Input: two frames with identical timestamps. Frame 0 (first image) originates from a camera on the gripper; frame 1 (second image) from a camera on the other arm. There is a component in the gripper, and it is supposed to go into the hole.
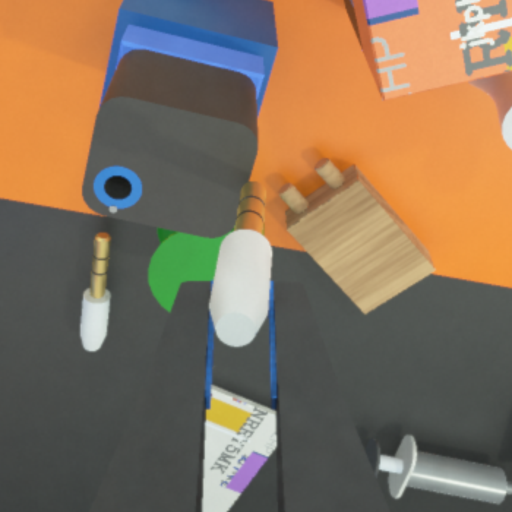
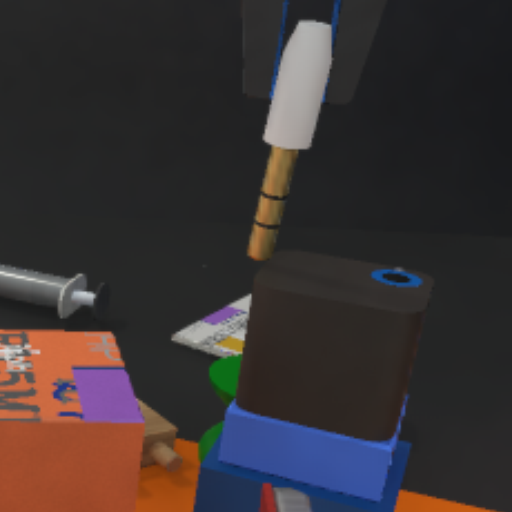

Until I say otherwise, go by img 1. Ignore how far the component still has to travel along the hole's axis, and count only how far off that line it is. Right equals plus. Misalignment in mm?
33.8 mm
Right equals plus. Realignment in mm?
-33.8 mm
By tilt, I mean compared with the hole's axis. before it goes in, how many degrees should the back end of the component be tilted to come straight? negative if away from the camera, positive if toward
-4°
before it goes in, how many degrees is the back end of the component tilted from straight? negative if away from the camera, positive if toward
+4°
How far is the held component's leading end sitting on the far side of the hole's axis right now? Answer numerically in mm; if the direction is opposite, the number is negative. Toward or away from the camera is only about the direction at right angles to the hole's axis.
-5.3
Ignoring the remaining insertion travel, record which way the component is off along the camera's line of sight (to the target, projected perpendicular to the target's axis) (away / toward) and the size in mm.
Toward, 5.3 mm
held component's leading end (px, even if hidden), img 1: (253, 191)
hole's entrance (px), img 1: (117, 187)
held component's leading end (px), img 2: (258, 257)
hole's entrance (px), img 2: (396, 278)
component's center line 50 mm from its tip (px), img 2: (307, 56)
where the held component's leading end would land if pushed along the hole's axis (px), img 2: (257, 264)
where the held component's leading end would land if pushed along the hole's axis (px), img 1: (253, 187)
